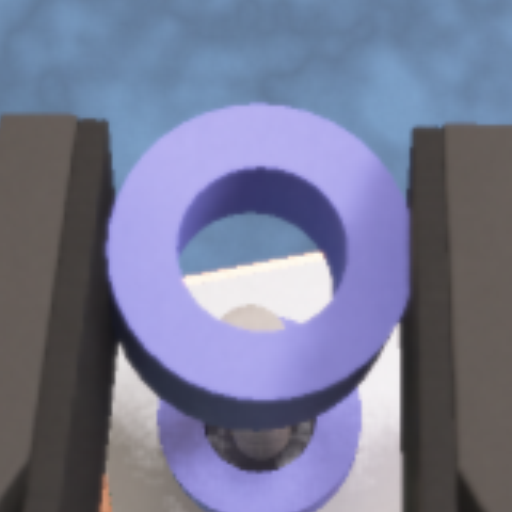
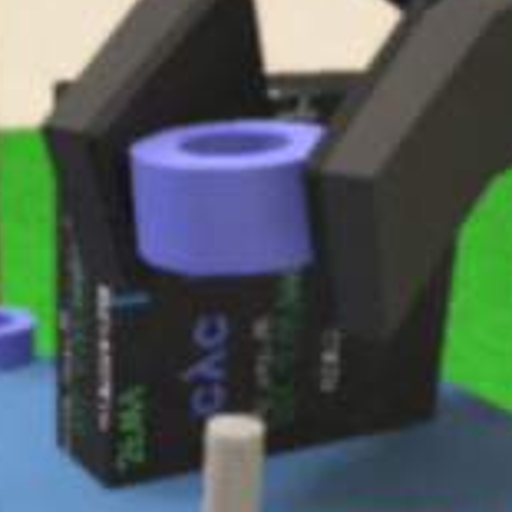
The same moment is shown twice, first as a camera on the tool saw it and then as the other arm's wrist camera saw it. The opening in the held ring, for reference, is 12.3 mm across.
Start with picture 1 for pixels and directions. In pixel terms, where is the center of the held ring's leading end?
[252, 289]
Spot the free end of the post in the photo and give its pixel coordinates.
[249, 341]
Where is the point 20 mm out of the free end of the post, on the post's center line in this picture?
[243, 292]
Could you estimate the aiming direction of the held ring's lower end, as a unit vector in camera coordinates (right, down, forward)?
[-0.11, 0.36, 0.93]
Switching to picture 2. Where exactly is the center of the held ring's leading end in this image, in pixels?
[240, 244]
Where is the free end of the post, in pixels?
[235, 425]
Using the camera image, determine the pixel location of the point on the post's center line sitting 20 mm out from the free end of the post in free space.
[245, 257]
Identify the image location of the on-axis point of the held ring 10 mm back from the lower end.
[235, 151]
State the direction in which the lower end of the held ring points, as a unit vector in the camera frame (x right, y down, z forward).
[0.05, 0.89, 0.45]
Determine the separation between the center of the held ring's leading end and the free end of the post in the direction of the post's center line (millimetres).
21.3
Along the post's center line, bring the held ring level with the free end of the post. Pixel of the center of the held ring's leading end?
[230, 424]
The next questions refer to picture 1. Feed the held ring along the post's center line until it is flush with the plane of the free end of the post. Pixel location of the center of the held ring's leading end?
[258, 341]
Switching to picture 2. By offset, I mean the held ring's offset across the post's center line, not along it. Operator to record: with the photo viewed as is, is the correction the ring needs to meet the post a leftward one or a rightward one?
Rightward
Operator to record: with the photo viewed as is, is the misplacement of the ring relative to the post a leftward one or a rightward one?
Leftward
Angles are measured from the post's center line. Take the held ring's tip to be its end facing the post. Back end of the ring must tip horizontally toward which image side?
Right
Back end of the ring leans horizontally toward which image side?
Left
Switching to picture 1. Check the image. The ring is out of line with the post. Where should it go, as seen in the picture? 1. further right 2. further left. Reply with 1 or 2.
2
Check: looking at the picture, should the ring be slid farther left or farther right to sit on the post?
Farther left
